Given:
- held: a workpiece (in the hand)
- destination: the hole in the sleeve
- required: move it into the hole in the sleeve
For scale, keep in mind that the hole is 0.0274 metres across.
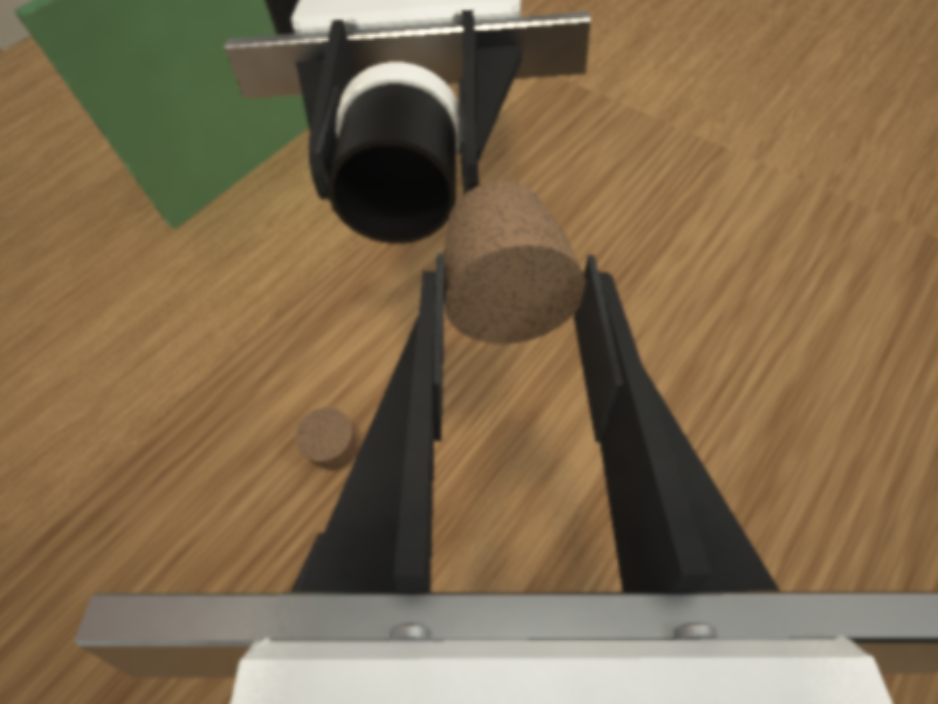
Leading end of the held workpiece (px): [496, 221]
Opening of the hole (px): [392, 195]
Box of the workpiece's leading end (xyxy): [448, 181, 544, 257]
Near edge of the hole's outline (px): [389, 145]
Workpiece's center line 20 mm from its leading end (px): [511, 284]
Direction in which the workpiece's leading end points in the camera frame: [-0.12, -0.74, 0.66]
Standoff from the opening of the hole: 9 mm
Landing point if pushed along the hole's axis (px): [494, 196]
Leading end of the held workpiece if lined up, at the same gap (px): [389, 221]
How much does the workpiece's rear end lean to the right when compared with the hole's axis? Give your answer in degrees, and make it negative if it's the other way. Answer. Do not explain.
6
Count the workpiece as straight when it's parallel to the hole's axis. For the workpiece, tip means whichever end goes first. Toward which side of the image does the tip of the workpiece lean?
Left
